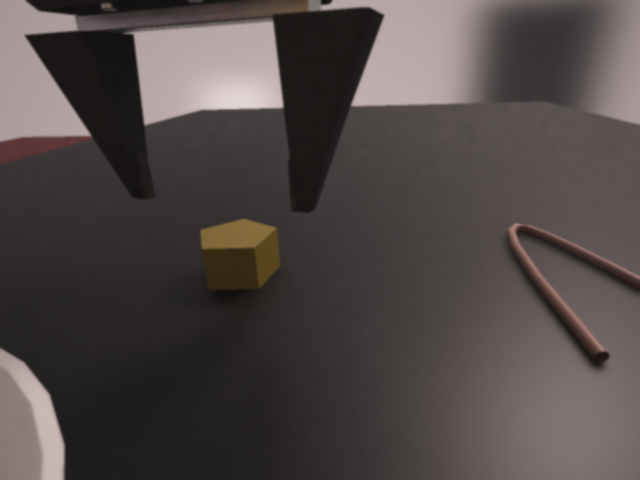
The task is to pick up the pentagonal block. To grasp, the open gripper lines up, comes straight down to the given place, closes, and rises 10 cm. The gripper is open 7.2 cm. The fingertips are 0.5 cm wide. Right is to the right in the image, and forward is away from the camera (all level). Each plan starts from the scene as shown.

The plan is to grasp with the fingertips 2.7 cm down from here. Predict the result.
It's held firmly, and lifts cleanly.

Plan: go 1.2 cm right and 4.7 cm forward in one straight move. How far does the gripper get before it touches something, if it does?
All the way

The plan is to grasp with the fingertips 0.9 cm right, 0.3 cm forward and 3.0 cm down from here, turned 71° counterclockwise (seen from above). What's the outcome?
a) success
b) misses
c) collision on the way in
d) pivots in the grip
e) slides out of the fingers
a

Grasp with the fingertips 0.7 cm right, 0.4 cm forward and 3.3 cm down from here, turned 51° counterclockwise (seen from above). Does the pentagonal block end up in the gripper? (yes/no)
yes

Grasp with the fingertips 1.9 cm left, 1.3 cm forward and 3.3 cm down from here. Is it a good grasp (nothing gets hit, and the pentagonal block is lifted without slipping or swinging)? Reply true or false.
false

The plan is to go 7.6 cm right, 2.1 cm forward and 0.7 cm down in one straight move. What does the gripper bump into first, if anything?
Nothing

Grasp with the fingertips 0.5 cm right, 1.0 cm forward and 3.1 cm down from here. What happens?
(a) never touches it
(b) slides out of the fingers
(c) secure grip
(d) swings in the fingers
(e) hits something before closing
c

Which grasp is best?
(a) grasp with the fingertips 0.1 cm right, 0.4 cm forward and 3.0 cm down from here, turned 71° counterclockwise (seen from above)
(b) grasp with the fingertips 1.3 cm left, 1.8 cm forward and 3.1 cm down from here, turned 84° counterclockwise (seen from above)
(a)

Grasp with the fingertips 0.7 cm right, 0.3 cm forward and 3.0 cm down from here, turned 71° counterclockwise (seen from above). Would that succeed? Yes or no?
Yes
